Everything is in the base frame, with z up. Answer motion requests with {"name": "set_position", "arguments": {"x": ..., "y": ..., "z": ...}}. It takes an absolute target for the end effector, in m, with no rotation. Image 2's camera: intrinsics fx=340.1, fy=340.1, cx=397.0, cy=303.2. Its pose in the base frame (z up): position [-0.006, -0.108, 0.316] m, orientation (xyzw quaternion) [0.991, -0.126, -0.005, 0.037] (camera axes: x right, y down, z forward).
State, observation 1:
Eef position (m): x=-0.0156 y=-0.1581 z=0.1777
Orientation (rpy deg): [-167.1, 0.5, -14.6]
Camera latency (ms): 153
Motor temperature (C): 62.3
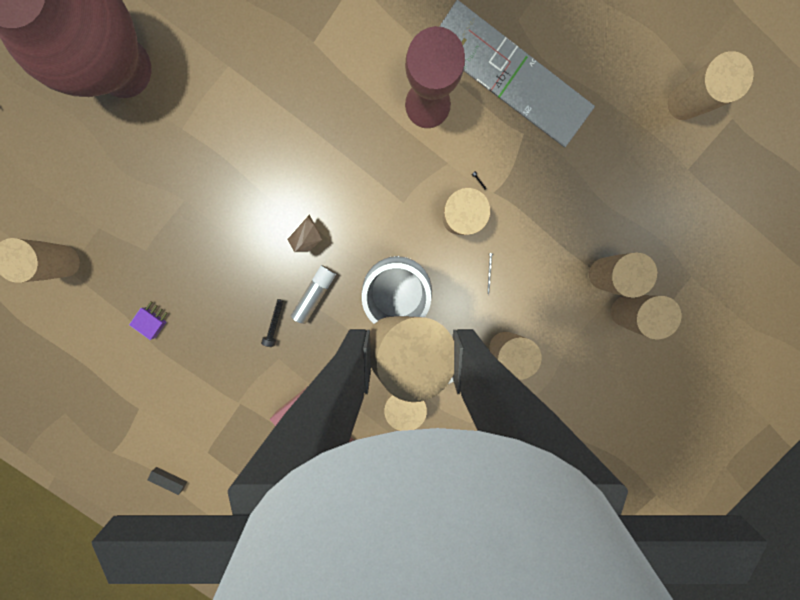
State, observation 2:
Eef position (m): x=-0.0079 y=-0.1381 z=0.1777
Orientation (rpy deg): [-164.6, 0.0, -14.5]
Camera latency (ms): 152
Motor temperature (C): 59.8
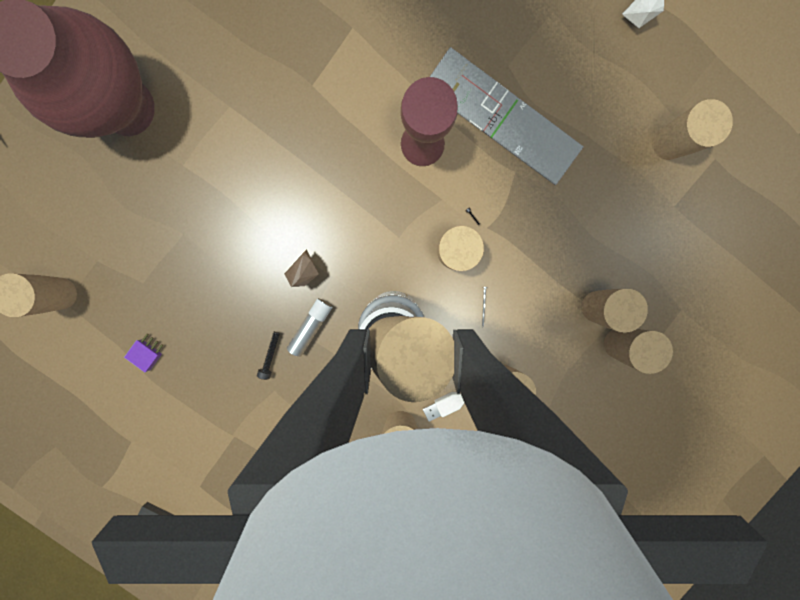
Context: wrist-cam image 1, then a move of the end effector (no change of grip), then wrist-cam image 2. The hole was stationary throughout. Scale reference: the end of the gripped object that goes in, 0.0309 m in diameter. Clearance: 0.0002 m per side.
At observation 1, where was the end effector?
x=-0.0156 y=-0.1581 z=0.1777

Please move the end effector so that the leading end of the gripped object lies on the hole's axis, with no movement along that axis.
{"name": "set_position", "arguments": {"x": -0.0082, "y": -0.1392, "z": 0.1777}}
